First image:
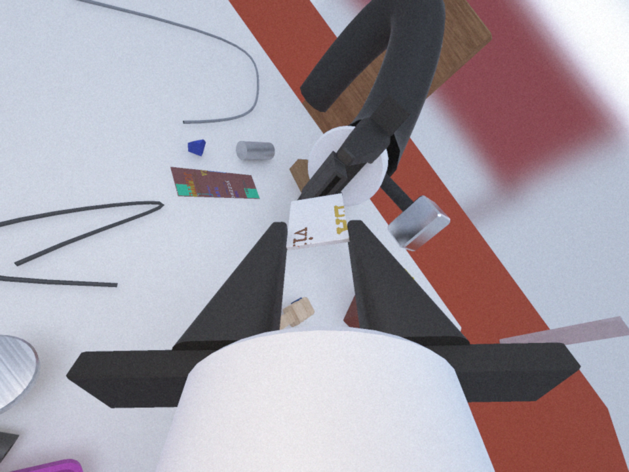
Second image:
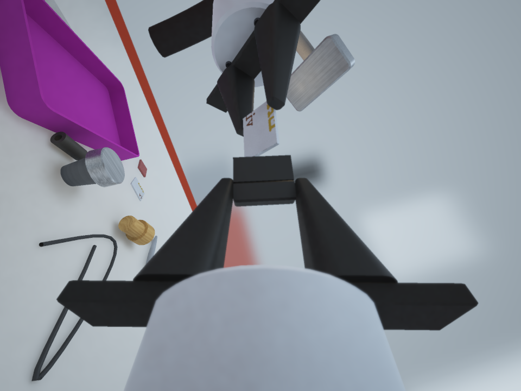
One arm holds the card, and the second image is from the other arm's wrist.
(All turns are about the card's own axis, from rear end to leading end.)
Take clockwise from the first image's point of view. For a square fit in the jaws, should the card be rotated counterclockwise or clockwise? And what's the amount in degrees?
clockwise, 9.0°

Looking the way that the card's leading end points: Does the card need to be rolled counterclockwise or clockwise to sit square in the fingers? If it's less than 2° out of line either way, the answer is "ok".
clockwise

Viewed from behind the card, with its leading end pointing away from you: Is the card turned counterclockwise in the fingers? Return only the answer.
yes

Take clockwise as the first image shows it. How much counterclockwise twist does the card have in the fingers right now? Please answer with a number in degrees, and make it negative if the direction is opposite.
9.0
